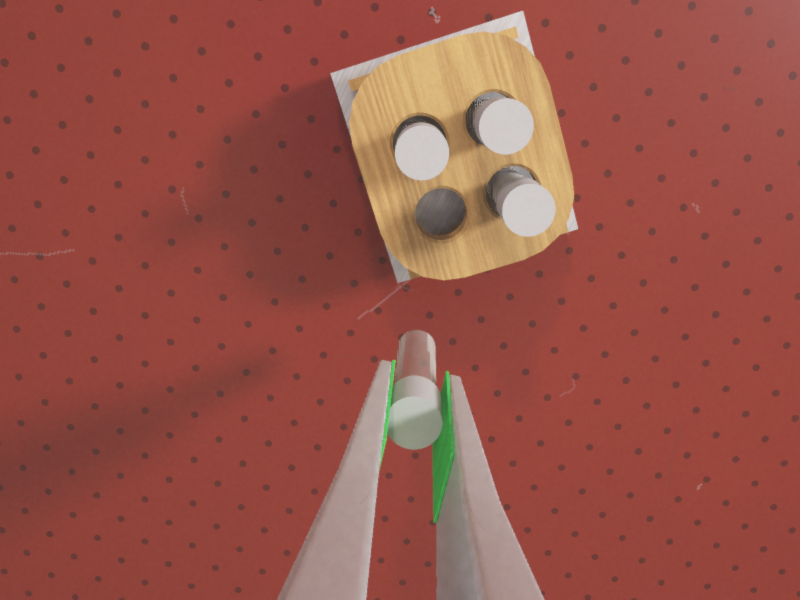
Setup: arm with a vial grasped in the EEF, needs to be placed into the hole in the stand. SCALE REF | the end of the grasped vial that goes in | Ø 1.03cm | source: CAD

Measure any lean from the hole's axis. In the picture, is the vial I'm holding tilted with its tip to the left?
No

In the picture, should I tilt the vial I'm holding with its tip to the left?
Yes

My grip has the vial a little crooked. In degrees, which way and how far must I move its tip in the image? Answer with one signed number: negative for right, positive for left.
2°

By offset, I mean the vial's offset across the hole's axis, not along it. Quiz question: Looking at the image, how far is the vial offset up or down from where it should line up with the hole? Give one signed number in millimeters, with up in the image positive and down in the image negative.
-36 mm

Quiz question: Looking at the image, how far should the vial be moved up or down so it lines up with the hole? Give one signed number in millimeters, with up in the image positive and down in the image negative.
+36 mm

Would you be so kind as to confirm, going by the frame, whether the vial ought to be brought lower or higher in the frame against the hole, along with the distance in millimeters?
Higher, 36 mm

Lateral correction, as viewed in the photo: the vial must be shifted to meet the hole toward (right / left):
Right
